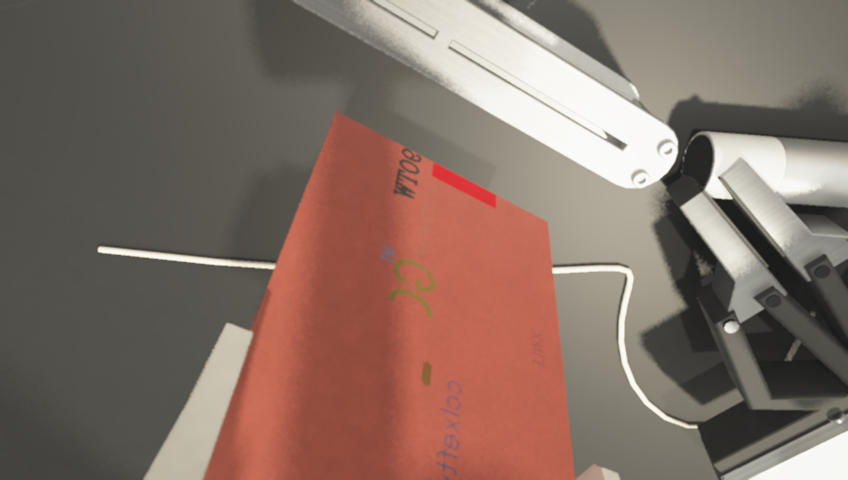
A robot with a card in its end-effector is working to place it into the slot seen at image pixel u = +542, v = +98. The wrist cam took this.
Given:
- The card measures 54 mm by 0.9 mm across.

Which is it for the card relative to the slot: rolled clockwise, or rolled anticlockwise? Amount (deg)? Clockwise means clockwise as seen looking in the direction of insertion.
0 degrees
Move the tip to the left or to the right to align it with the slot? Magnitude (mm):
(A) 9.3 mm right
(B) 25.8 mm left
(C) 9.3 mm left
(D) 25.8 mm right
D
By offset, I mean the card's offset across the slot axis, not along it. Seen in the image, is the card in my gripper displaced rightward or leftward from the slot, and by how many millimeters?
Leftward, 25.8 mm
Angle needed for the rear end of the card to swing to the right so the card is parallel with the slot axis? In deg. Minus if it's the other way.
7
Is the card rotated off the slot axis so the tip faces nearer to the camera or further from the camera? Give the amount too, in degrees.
nearer, 7 degrees
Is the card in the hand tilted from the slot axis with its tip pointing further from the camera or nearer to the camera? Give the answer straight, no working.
nearer
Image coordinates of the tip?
(447, 170)
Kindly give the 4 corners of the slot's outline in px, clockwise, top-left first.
(454, 41), (626, 144), (621, 150), (450, 48)
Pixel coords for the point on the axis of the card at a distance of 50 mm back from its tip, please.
(428, 358)
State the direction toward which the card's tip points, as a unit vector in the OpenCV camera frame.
[0.09, -0.68, 0.73]
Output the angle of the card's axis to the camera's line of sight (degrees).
36 degrees
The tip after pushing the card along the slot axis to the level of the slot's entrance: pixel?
(443, 119)
